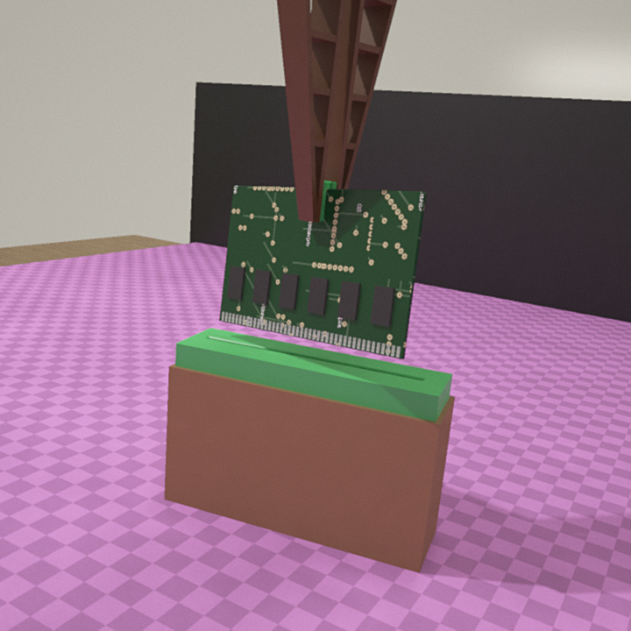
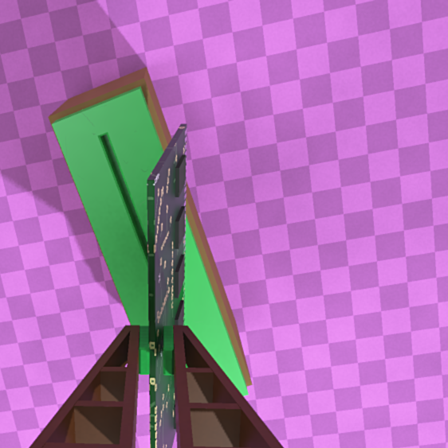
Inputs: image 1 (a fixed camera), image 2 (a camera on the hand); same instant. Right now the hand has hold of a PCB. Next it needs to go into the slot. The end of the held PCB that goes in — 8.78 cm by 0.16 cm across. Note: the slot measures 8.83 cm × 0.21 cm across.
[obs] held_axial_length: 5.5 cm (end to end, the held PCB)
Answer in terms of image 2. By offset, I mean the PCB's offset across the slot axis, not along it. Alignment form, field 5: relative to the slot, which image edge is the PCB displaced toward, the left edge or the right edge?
Right edge
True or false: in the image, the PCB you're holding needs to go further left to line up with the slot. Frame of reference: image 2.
True
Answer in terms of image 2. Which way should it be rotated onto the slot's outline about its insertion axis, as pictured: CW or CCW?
CCW
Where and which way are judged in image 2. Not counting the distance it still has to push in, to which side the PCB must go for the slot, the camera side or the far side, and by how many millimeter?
To the far side, 2 mm.
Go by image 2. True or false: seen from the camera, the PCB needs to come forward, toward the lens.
False
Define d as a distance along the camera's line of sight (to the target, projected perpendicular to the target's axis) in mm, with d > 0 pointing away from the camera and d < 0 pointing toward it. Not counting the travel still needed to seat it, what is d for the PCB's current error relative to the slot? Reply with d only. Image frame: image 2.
-2
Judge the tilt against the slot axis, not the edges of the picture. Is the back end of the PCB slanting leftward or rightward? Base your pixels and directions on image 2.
It slants leftward.
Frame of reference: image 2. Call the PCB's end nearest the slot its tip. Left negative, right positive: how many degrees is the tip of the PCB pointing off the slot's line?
9°
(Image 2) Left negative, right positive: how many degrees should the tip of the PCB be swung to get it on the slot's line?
-9°
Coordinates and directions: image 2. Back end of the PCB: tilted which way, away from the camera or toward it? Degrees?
Away from the camera, 4°
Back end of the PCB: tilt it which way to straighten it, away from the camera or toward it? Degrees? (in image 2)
Toward the camera, 4°
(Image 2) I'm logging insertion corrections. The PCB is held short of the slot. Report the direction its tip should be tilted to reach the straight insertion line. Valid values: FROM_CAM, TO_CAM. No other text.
FROM_CAM
